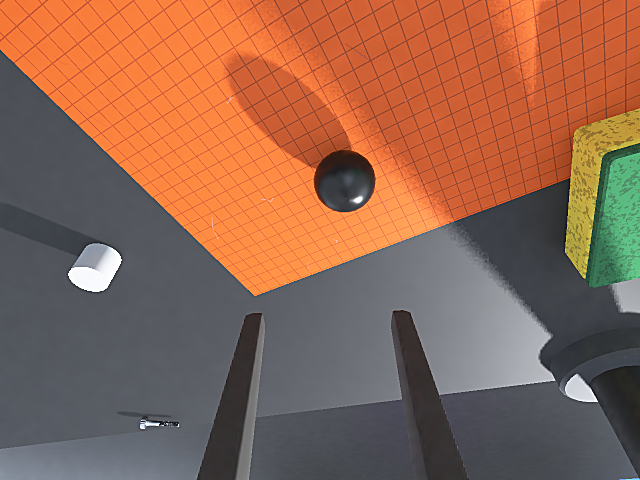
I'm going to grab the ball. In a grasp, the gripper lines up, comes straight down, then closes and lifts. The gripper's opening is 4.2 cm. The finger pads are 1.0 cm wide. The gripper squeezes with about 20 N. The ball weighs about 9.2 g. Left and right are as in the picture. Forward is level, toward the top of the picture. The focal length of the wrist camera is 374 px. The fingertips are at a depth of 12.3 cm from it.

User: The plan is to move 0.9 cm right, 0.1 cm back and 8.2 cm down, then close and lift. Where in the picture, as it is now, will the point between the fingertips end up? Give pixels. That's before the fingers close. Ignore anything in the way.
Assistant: (343, 183)

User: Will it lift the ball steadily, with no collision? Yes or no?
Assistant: Yes
